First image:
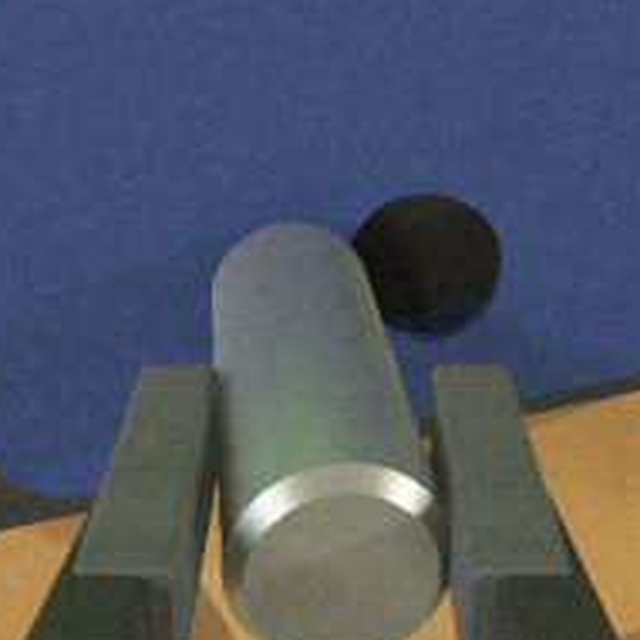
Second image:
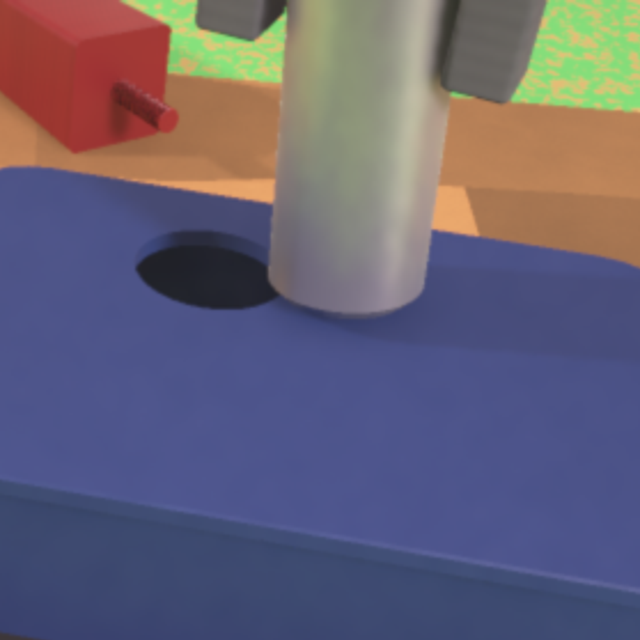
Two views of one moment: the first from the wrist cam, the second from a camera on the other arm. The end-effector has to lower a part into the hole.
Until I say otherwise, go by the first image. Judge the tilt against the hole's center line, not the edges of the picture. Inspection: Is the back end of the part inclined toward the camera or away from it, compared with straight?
The back end is inclined 3° away from the camera.

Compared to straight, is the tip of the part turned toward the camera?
Yes

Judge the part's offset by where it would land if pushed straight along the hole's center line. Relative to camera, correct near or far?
Near

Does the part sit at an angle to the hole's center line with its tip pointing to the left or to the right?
Left

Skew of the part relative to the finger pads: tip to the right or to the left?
Left
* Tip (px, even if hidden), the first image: [289, 289]
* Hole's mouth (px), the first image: [424, 268]
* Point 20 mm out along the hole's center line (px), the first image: [436, 325]
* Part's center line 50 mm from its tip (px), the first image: [325, 487]
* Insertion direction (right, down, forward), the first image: [0.00, -0.25, 0.97]
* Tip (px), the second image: [344, 289]
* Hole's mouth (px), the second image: [211, 268]
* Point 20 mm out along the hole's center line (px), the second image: [229, 148]
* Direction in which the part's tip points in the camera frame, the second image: [0.00, 0.80, 0.61]
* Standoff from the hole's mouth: 1.3 mm
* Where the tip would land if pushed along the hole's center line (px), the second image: [342, 297]
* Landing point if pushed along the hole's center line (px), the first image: [289, 286]

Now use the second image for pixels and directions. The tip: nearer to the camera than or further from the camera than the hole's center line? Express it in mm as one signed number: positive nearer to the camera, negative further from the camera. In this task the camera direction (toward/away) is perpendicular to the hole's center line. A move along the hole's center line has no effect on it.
2.0

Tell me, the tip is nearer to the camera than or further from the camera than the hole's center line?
Nearer
